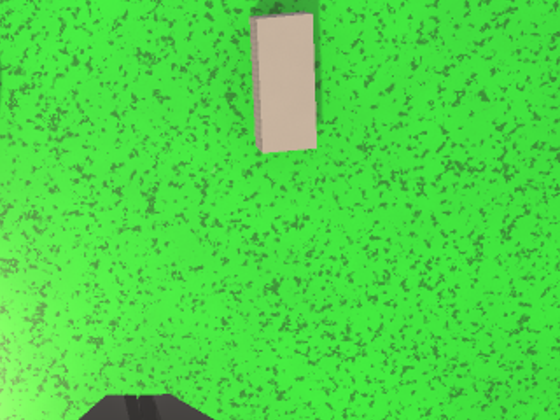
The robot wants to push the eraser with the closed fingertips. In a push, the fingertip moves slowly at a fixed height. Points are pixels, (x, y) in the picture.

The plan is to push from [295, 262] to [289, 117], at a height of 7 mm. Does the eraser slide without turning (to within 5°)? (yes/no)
yes
